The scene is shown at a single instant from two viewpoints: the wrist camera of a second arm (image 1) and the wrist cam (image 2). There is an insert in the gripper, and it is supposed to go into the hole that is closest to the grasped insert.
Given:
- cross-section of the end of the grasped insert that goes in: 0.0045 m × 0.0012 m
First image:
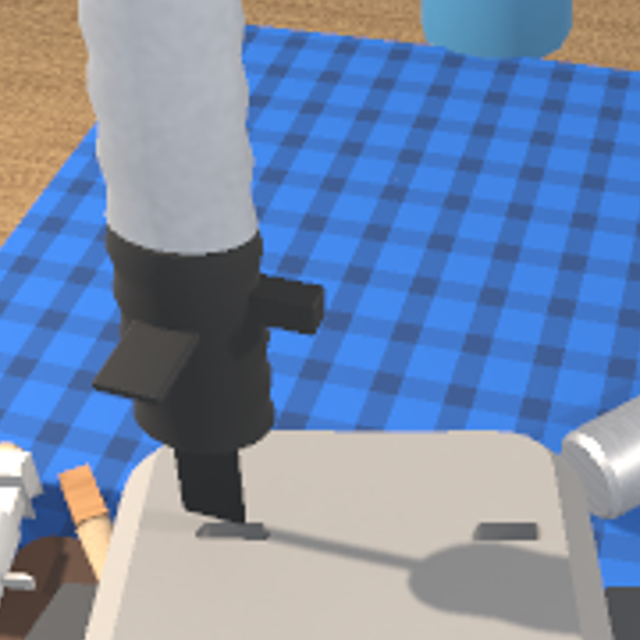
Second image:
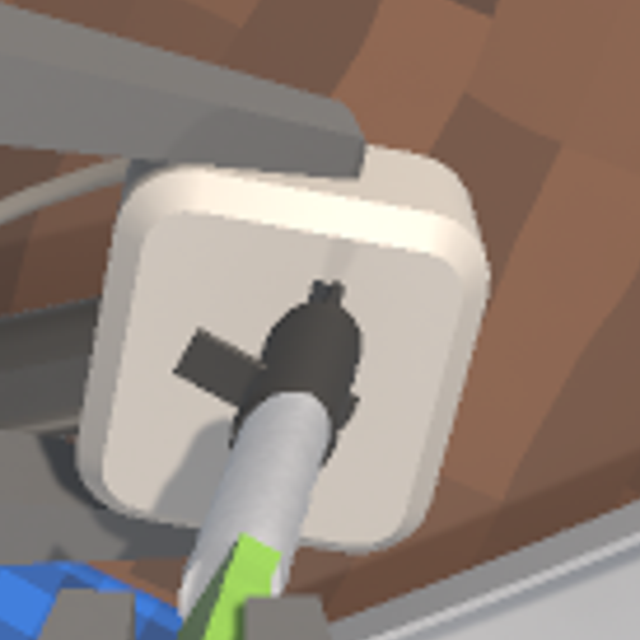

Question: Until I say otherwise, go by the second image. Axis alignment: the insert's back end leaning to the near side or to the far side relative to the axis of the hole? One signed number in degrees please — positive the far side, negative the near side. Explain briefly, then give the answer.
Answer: Tip at (328, 302)
30 mm back along its center line: (266, 487)
If it were straight, that would be at (343, 501)
The difference has a component of 15.8 px to the near side
At about 13.08 px/mm, that's 15.8 / 13.08 = 1.2 mm
Its back end leans asin(1.2 / 30) = 2° that way, so its tip points to the far side
Answer: -2
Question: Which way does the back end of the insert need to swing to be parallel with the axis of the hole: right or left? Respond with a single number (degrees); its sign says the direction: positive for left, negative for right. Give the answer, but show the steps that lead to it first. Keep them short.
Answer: Tip at (328, 302)
30 mm back along its center line: (266, 487)
If it were straight, that would be at (343, 501)
The difference has a component of 76.1 px left
At about 15.51 px/mm, that's 76.1 / 15.51 = 4.9 mm
Its back end leans asin(4.9 / 30) = 9° that way, so its tip points right
Answer: -9
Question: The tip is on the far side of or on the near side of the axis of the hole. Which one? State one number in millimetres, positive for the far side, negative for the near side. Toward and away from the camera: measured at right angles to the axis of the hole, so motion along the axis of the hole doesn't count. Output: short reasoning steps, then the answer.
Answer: The second image: tip at (328, 302), hole at (317, 307)
The first image: tip at (216, 511), hole at (233, 530)
Let g be the gap along the axis, d the offset away from the second image's camera, and s the offset to the right in the second image
s ≈ 0.9 mm
In the second image it looks -0.3 mm out along the axis: 0.43 g + 0.9 d - 0.01 s = -0.3
In the first image it looks 1.3 mm out along the axis: 0.77 g + 0.07 d + 0.64 s = 1.3
Solving: g = 1.0 mm, d = -0.8 mm
Answer: -0.8
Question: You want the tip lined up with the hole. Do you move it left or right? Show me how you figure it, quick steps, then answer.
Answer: Tip at (328, 302), hole at (317, 307)
Gap along the axis ≈ 1.1 mm
Pushed straight in, it lands at (328, 297)
Its miss has a component of 11.5 px right
Scale that way ≈ 12.38 px/mm
Offset = 11.5 / 12.38 = 0.9 mm
Answer: left
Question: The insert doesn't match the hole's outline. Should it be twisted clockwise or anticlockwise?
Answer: anticlockwise
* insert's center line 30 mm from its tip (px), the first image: (170, 127)
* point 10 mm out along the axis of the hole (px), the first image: (222, 407)
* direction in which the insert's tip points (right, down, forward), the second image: [0.17, -0.29, 0.94]
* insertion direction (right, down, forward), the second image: [0.01, -0.32, 0.95]
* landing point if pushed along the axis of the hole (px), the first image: (218, 524)
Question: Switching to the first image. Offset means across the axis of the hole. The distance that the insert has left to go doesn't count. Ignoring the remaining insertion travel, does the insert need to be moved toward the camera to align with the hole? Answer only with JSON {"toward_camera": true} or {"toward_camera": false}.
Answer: {"toward_camera": true}
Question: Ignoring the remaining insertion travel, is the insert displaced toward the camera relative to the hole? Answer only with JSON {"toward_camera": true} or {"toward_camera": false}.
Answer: {"toward_camera": false}
